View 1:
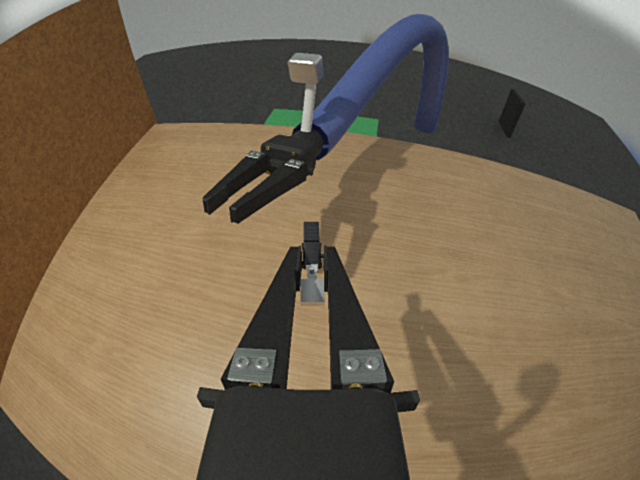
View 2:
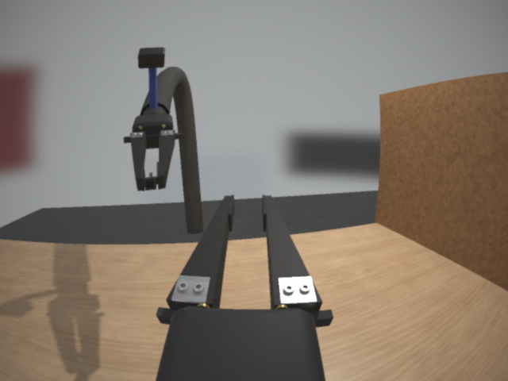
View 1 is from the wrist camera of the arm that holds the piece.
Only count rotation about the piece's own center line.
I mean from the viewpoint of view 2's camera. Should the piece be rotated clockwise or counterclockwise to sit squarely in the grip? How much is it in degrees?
1.0° clockwise
